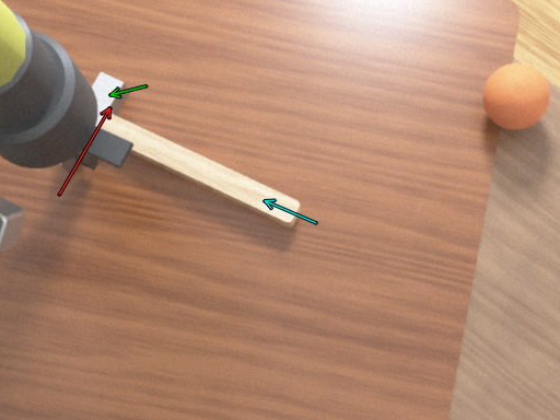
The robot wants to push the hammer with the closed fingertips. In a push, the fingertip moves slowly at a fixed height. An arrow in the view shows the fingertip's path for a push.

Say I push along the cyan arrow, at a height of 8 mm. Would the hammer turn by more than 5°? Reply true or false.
false
